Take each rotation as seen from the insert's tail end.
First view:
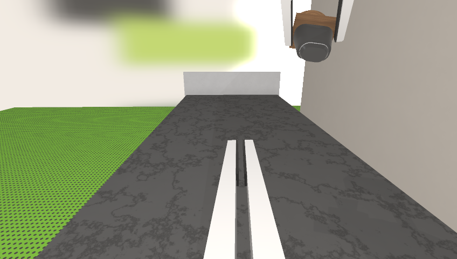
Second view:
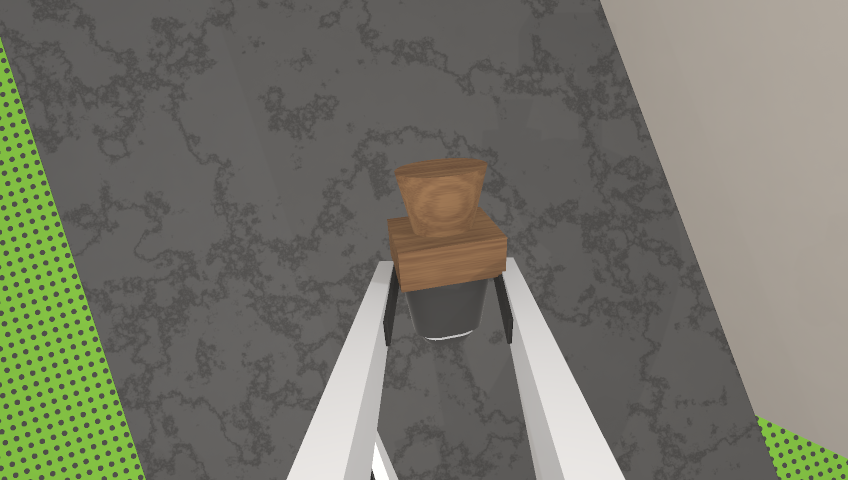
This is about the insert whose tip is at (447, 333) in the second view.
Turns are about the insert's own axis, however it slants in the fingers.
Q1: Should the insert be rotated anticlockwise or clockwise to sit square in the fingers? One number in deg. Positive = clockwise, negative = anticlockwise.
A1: 14
